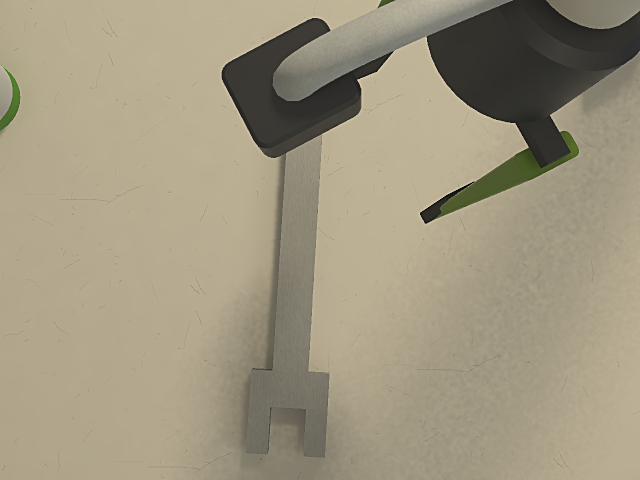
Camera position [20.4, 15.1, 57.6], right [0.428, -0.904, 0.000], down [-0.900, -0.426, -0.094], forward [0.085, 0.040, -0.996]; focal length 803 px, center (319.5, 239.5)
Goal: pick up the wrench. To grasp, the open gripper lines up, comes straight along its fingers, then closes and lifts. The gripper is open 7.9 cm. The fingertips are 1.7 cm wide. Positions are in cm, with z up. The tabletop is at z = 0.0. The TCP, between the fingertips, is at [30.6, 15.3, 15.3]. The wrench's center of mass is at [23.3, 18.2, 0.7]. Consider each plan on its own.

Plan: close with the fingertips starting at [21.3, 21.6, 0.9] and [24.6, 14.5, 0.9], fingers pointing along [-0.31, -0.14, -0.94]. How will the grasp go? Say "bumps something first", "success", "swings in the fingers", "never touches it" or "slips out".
success

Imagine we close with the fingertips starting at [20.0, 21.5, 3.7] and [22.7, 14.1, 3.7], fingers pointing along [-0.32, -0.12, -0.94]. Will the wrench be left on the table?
Yes

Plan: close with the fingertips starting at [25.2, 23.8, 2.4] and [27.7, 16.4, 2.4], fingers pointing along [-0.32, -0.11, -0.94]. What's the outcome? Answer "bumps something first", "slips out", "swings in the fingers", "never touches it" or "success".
never touches it

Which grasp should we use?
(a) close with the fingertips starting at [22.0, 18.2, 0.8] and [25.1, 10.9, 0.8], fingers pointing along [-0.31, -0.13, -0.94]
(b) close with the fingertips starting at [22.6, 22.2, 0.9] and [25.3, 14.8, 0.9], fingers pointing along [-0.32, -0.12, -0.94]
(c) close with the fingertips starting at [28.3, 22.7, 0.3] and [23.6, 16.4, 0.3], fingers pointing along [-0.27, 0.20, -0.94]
(b)
